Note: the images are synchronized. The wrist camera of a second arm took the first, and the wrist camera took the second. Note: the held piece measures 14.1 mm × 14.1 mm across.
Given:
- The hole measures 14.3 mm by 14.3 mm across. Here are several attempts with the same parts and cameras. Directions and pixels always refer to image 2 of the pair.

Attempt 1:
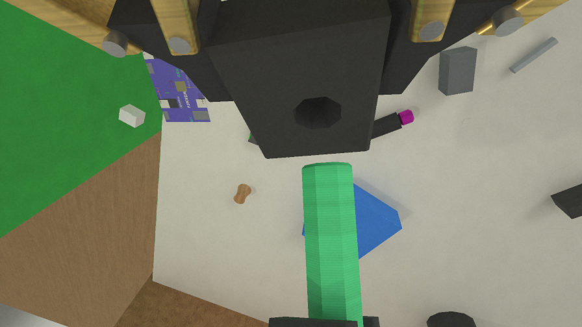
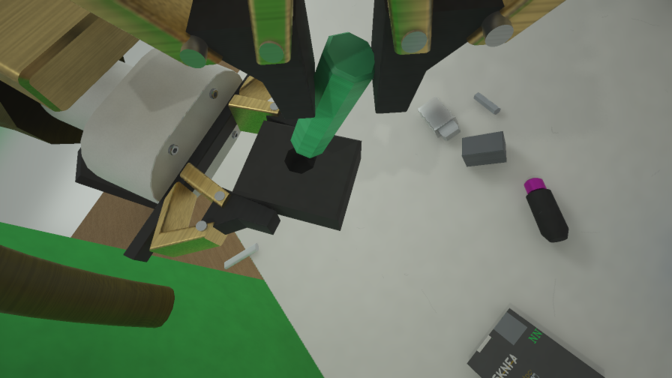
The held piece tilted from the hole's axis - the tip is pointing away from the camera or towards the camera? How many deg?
13° away
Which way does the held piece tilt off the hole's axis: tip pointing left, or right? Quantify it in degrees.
18° left

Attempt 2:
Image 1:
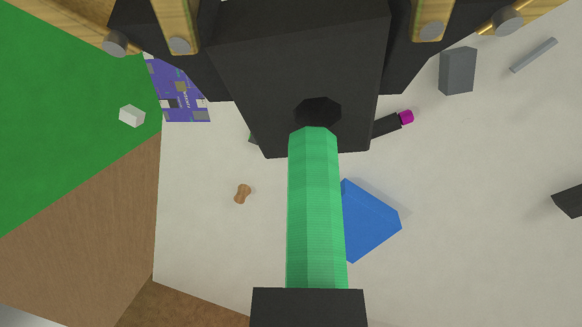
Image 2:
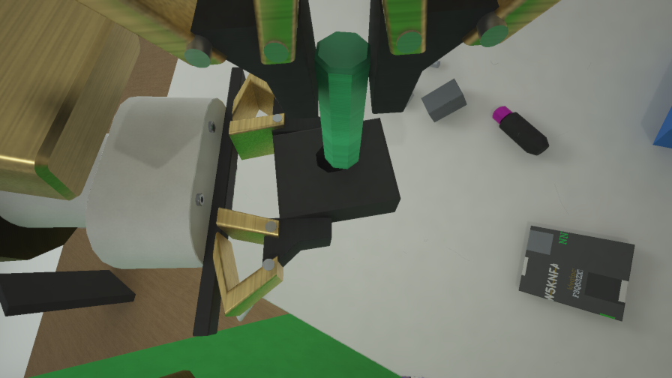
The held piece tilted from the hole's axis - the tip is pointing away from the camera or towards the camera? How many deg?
0°
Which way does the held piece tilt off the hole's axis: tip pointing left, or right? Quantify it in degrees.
2° left

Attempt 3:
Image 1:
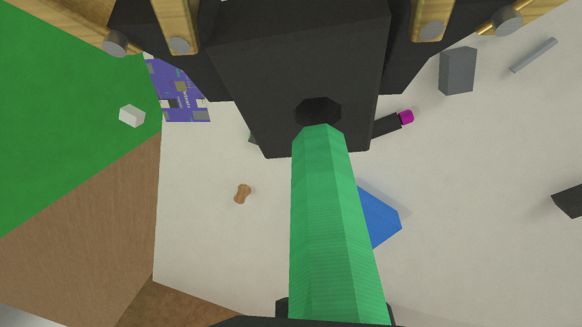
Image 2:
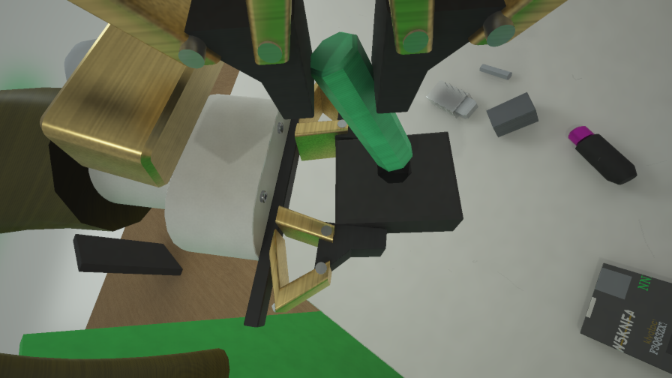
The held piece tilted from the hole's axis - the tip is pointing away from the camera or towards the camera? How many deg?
1° towards
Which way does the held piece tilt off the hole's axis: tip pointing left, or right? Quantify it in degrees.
20° right
